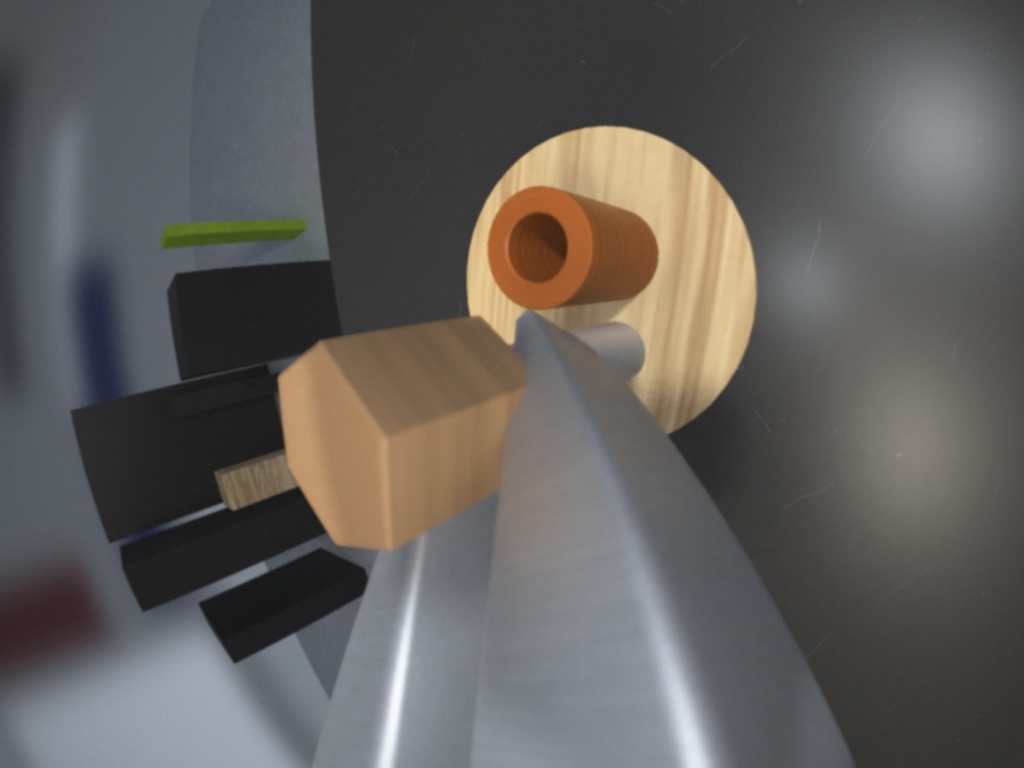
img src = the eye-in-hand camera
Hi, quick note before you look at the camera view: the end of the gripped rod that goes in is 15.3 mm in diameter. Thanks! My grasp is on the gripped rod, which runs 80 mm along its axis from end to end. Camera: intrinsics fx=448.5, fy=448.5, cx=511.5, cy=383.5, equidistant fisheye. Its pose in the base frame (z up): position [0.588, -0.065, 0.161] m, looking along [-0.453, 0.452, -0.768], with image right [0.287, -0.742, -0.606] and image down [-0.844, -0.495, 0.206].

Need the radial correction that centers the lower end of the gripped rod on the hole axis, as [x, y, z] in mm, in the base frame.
[15.1, 33.0, 0.0]

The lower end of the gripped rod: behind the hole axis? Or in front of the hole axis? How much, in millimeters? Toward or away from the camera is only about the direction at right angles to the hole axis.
in front, 21.6 mm

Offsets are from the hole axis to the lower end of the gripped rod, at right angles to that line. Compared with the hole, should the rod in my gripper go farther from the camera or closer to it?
It should go farther from the camera.

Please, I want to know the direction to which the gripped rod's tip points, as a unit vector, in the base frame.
[0.00, 0.00, -1.00]

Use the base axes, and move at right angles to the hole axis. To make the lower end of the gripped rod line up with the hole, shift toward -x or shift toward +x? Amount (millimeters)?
+x, 15.1 mm

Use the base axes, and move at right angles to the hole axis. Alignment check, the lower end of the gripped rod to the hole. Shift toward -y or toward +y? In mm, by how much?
+y, 33.0 mm

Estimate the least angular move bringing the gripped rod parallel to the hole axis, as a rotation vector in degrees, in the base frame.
[0, 0, 0]
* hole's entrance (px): [535, 247]
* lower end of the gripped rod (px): [617, 351]
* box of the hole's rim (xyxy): [506, 212, 566, 283]
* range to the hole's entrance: 12.4 cm
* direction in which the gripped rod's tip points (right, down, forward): [0.61, -0.21, 0.77]

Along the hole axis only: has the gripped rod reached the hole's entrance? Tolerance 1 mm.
yes
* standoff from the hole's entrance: 0.2 mm
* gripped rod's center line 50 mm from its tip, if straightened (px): [487, 398]
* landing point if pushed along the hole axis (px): [617, 351]
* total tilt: 0°
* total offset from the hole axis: 36.3 mm
